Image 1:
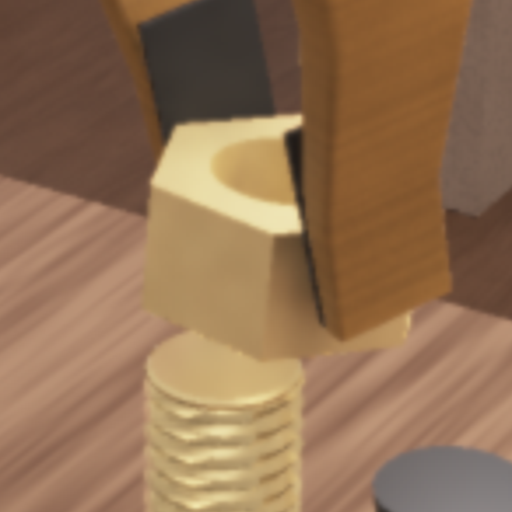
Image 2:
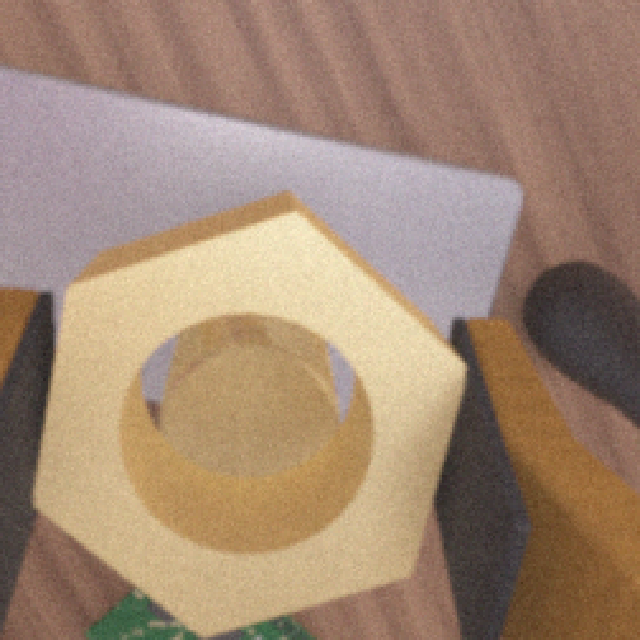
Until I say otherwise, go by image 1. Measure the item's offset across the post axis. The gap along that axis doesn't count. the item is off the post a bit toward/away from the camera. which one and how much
away, 5.9 mm
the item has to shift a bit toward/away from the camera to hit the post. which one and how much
toward, 5.9 mm
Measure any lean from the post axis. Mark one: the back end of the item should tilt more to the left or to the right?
left
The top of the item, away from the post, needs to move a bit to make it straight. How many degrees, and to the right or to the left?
4° to the left
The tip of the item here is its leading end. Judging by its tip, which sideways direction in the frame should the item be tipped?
Right
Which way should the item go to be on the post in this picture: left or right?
left
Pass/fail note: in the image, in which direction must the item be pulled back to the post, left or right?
Left
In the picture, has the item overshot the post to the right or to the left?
It has overshot to the right.
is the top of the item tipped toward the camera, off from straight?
no
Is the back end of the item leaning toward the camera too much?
No
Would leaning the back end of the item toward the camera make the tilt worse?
No
